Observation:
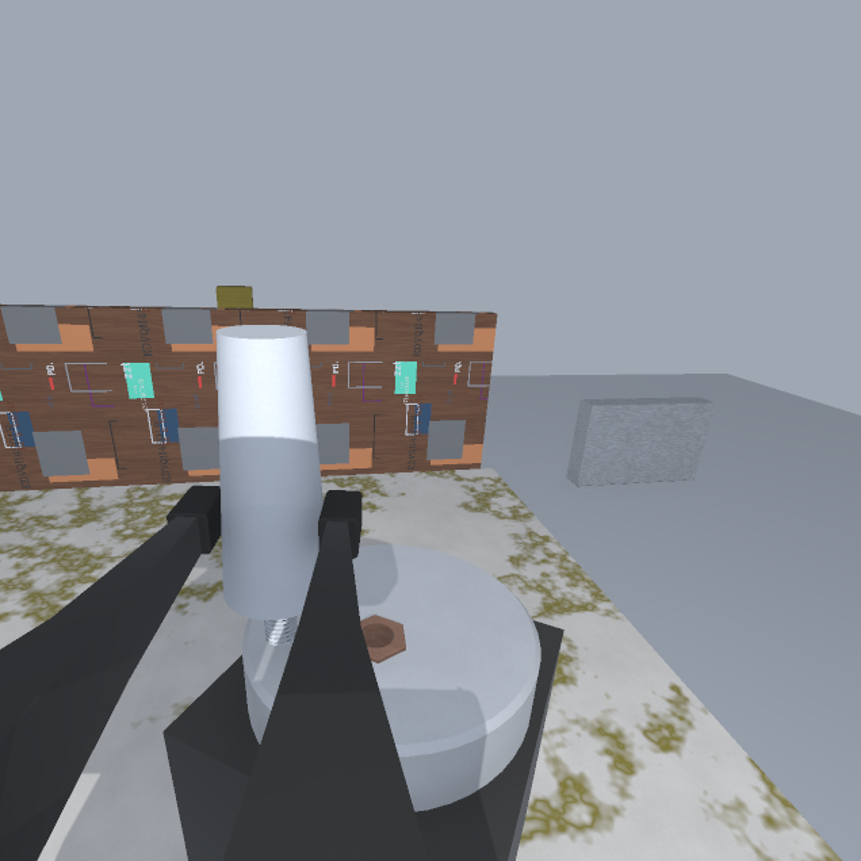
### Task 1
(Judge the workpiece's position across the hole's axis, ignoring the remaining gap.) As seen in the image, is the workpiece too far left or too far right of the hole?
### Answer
Too far left
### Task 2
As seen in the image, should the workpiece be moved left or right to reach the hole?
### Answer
Right
